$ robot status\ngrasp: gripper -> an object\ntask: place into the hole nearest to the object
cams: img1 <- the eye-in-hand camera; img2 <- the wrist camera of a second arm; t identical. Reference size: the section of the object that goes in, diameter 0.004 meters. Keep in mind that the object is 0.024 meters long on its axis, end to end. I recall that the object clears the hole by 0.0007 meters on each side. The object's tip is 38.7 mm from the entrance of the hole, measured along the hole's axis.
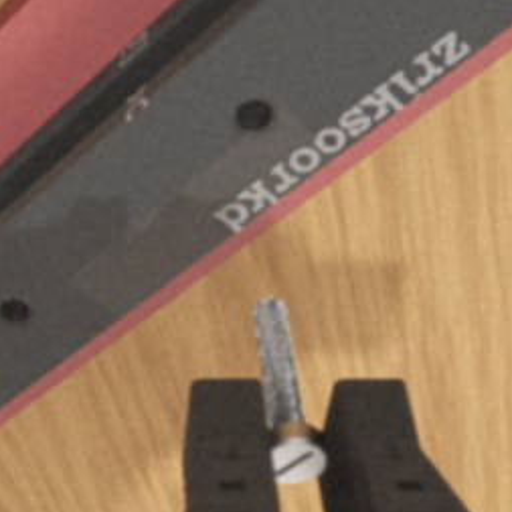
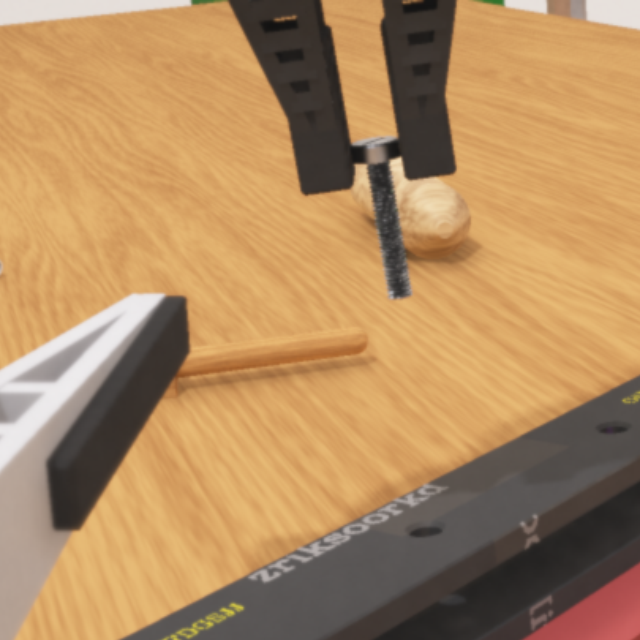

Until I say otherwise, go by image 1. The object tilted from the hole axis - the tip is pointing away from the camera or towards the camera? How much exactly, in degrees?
towards, 1°

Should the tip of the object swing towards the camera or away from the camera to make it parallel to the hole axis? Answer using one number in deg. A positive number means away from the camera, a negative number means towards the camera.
1

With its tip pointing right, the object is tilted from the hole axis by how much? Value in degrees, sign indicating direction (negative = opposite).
-3

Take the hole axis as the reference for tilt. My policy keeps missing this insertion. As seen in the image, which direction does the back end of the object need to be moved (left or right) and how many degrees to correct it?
Left, 3 degrees
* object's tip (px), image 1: (268, 308)
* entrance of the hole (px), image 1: (254, 119)
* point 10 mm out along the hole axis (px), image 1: (257, 162)
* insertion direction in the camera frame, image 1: [0.05, -0.75, 0.66]
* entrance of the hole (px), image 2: (425, 528)
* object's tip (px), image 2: (400, 296)
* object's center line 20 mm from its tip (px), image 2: (378, 168)
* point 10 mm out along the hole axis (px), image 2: (419, 470)
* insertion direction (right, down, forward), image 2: [0.07, 0.94, 0.32]
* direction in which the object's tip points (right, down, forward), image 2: [0.12, 0.94, 0.32]
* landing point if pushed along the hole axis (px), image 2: (426, 528)
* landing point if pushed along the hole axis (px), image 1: (253, 119)
